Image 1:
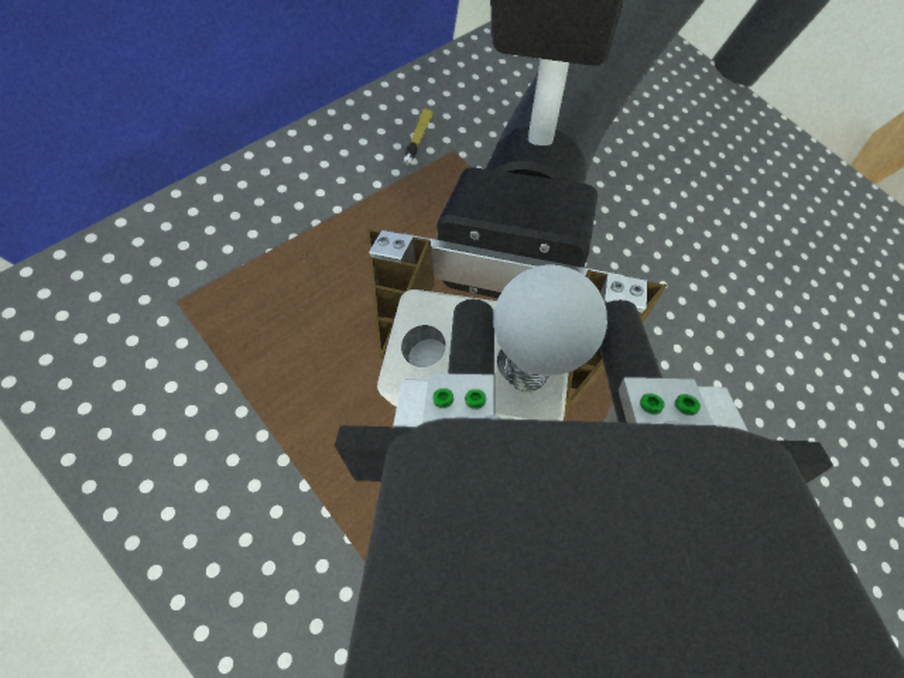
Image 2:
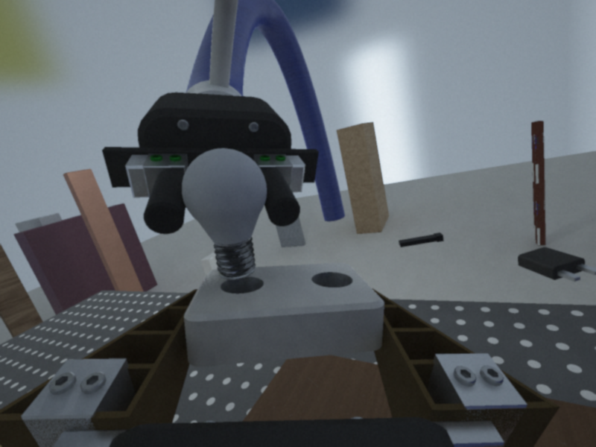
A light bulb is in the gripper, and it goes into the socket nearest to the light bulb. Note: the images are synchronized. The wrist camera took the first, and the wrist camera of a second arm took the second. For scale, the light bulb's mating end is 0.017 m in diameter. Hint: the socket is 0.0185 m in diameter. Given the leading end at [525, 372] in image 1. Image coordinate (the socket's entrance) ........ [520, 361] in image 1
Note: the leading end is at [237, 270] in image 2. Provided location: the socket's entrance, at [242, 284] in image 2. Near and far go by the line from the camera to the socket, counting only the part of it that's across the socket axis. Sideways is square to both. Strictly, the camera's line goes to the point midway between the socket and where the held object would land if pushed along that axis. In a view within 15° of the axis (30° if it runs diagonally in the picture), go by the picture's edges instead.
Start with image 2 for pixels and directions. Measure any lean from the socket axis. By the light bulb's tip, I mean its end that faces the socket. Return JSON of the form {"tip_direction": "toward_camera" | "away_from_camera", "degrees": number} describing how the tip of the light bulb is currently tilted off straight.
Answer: {"tip_direction": "away_from_camera", "degrees": 10}
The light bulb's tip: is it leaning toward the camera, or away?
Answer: away
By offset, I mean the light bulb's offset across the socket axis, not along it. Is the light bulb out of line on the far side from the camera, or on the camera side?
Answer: On the far side from the camera, 6 mm.
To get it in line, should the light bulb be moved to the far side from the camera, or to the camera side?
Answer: To the camera side, 6 mm.
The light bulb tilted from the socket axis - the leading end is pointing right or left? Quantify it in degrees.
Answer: Right, 5°
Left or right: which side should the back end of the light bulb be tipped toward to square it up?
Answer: Right
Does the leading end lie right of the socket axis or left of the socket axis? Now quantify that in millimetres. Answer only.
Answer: Left, 2 mm
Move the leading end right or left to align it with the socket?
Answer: Right
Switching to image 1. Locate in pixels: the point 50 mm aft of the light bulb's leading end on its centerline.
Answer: [559, 294]
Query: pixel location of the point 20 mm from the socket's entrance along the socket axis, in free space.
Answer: [525, 344]
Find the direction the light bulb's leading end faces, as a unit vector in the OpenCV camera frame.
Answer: [-0.02, 0.50, 0.87]
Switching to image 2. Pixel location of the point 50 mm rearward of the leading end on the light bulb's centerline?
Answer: [221, 157]
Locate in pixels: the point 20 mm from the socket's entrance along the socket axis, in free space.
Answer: [240, 239]
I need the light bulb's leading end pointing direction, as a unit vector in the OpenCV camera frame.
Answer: [0.05, 0.93, 0.36]
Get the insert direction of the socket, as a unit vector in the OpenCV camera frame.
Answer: [0.01, 0.98, 0.19]
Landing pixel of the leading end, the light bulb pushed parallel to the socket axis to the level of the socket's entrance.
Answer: [237, 280]
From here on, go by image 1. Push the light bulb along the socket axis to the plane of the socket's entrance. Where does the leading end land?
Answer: [524, 375]
